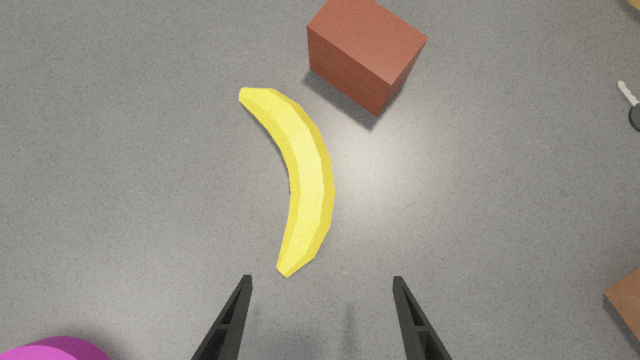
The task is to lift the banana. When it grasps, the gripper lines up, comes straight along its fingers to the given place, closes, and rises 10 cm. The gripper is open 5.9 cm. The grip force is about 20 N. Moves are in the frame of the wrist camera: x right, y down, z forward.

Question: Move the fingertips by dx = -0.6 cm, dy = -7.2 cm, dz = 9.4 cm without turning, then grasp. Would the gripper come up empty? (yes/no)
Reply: yes

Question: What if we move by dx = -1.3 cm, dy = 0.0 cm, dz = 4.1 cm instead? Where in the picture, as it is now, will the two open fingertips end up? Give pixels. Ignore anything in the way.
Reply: [241, 260] and [352, 261]

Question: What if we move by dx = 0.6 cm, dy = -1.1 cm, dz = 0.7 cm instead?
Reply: [269, 253] and [403, 254]
